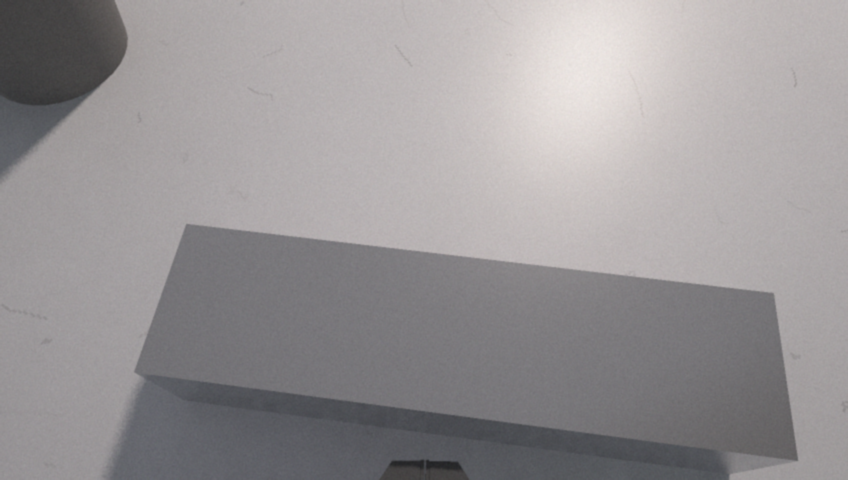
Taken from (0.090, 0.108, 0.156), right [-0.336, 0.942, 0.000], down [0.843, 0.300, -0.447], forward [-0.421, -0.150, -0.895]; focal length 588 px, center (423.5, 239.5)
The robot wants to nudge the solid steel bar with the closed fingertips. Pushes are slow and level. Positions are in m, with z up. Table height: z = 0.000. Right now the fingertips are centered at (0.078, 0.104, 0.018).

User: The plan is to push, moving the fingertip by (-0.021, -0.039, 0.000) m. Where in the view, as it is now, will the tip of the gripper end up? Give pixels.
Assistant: (305, 326)

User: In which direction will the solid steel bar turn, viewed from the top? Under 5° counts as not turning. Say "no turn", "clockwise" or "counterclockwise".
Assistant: clockwise

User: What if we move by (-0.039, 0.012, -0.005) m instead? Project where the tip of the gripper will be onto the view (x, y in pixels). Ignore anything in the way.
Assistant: (521, 333)

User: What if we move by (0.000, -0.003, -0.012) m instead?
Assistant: (412, 467)
